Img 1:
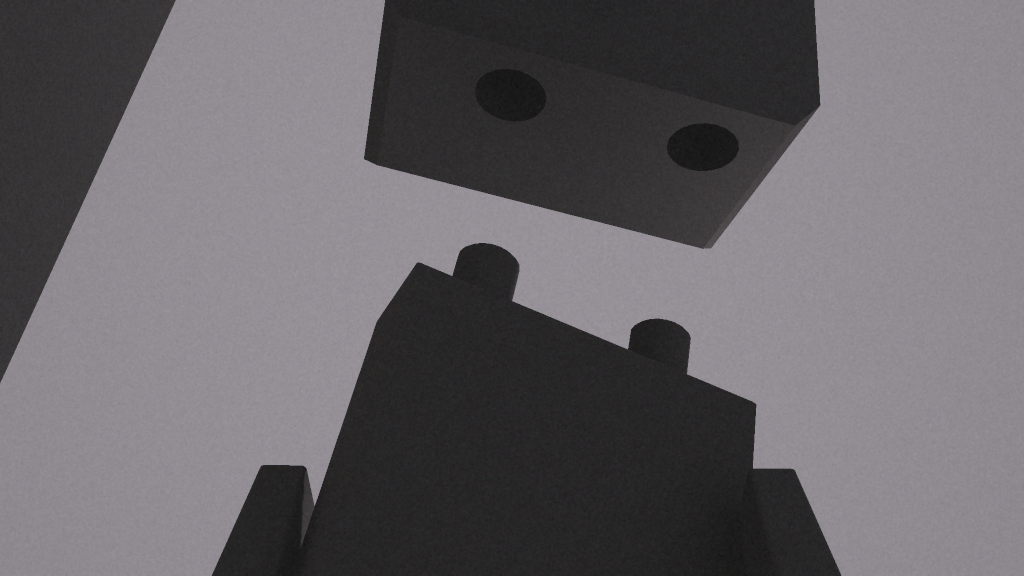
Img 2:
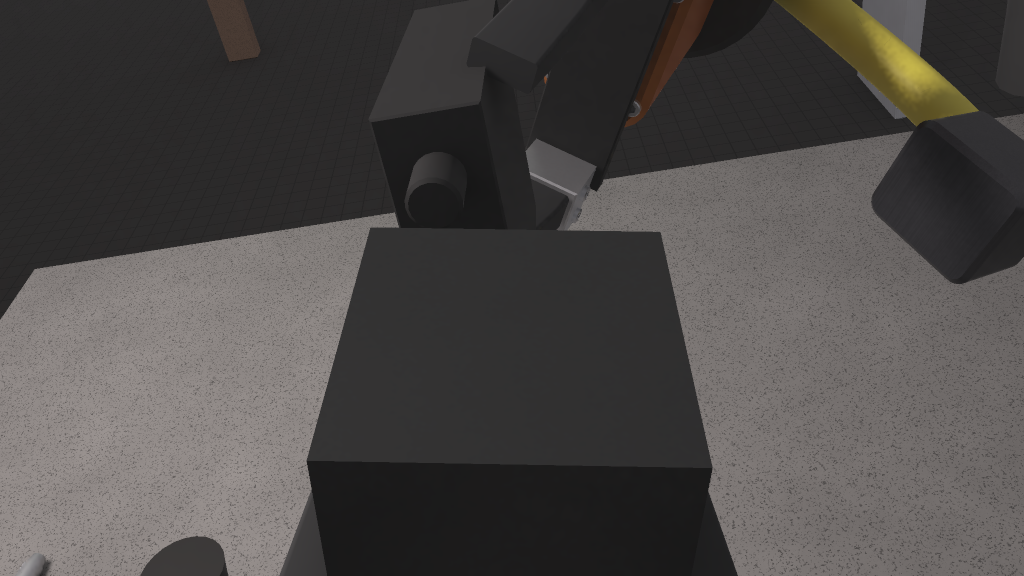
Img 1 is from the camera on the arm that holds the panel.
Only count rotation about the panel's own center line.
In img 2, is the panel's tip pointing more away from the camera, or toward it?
Toward
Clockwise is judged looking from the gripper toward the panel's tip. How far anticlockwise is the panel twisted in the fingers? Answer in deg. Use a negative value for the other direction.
-25
